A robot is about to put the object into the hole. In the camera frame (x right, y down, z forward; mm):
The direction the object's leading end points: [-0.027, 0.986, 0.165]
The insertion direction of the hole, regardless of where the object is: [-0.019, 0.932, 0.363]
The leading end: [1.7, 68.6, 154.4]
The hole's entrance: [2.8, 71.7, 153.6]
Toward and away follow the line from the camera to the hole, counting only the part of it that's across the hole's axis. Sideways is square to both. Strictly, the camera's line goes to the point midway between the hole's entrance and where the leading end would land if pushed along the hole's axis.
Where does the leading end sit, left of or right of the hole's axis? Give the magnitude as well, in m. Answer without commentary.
0.001 m left
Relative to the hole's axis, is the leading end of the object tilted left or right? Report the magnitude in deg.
0.1 degrees left
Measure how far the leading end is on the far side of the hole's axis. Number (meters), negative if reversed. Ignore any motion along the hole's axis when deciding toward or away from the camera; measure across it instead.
0.002
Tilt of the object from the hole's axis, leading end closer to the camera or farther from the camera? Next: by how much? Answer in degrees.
11.8 degrees closer
